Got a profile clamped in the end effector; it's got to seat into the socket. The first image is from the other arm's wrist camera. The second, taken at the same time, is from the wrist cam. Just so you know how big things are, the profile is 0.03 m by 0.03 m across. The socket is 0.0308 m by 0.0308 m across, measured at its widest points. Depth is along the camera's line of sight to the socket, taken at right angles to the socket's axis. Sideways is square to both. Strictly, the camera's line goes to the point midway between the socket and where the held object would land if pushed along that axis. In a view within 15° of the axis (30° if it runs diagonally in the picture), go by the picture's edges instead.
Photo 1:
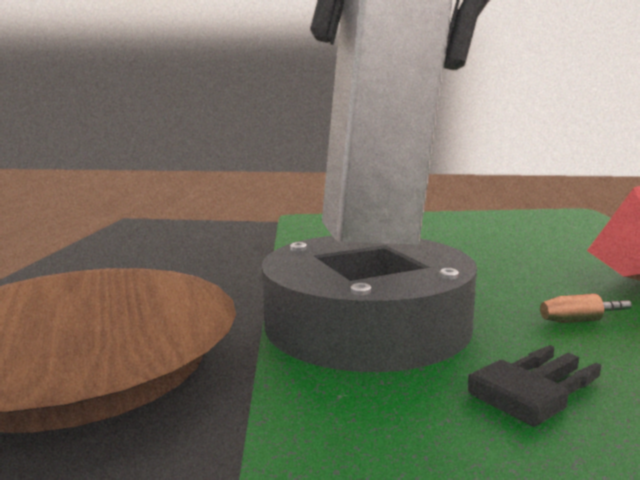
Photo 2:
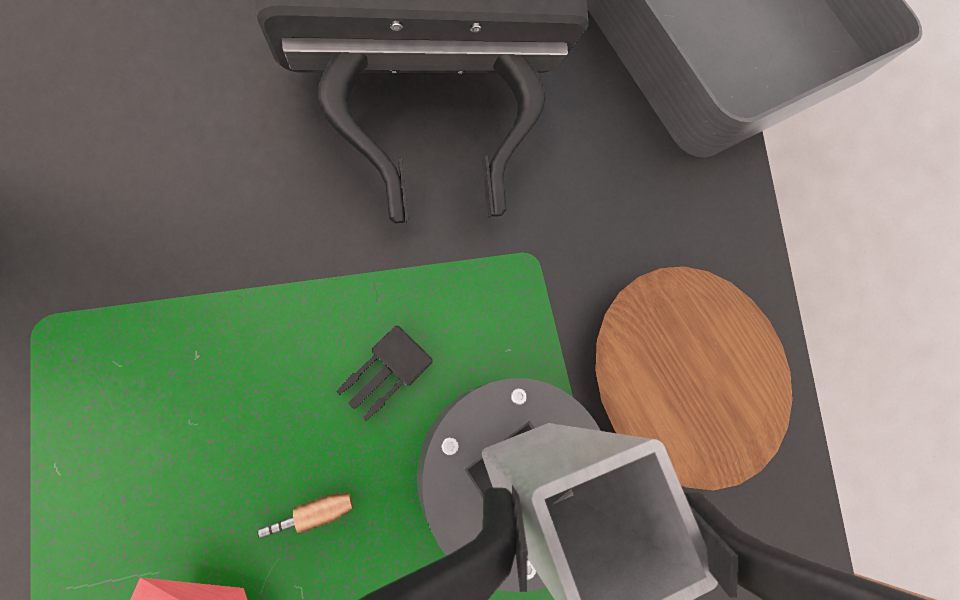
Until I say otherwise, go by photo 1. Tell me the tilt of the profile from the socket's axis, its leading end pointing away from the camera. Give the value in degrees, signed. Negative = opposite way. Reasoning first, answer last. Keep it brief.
If it were straight, the profile would be seen about 75° from end-on
It's seen about 76° from end-on
Its tail end leans 76 - 75 = 1° further from the camera, so its leading end points nearer to the camera
Answer: -1

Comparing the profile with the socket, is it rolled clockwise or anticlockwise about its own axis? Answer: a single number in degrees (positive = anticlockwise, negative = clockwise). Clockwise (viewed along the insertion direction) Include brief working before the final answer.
Across its leading end, its midline runs from [328, 230] to [407, 233]
Matched to the socket, that would run from [331, 232] to [403, 231]
So it's rolled about 14° clockwise
Answer: -14

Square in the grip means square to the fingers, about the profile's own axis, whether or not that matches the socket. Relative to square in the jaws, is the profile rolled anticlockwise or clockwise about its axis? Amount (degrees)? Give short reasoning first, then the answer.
Across its leading end, its midline runs from [328, 230] to [407, 233]
Square in the fingers, that would run from [328, 226] to [409, 237]
So it's rolled about 21° anticlockwise
Answer: 21° anticlockwise

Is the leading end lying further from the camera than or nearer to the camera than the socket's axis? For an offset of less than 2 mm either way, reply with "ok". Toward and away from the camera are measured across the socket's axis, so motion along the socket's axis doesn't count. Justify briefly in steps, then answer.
Photo 1: leading end at [368, 231], socket at [369, 261]
Photo 2: leading end at [531, 474], socket at [520, 479]
Let g be the gap along the axis, d the offset away from photo 1's camera, and s the offset to the right in photo 1
s ≈ -0.5 mm
In photo 1 it looks 10.8 mm out along the axis: 0.95 g + 0.31 d = 10.8
In photo 2 it looks -3.1 mm across the axis (down is positive): 0.89 d + 0.46 s = -3.1
Solving: g = 12.4 mm, d = -3.2 mm
Answer: Nearer

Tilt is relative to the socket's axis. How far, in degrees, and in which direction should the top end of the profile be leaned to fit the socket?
6° to the left

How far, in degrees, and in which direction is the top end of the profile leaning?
6° to the right

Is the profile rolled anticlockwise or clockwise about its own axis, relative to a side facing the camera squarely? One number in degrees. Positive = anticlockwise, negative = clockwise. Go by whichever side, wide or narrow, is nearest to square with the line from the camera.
16
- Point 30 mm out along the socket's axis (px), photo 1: [370, 182]
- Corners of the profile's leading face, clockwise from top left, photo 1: [320, 220], [395, 223], [421, 244], [336, 241]
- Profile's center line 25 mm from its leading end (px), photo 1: [376, 163]
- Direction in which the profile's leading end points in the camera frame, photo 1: [-0.09, 0.96, 0.26]
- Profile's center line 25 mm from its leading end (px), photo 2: [548, 486]
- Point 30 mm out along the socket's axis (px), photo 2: [547, 491]
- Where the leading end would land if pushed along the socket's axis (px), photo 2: [521, 471]
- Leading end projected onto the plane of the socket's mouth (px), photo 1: [368, 263]

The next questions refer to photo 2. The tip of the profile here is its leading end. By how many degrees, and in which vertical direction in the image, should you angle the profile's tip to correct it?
4° down

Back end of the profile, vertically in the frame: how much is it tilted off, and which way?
4°, down
